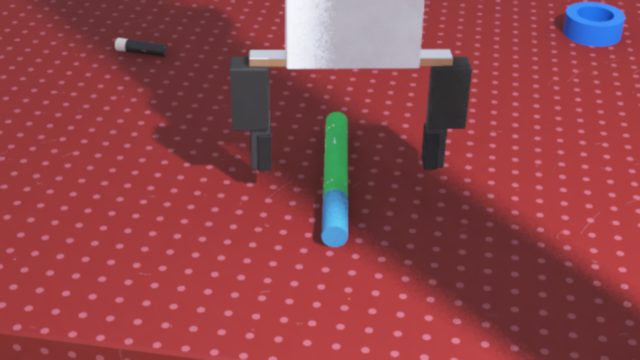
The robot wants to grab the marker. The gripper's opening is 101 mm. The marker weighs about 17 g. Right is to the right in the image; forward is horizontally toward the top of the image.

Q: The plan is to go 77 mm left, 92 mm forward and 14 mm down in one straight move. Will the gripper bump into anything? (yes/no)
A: yes
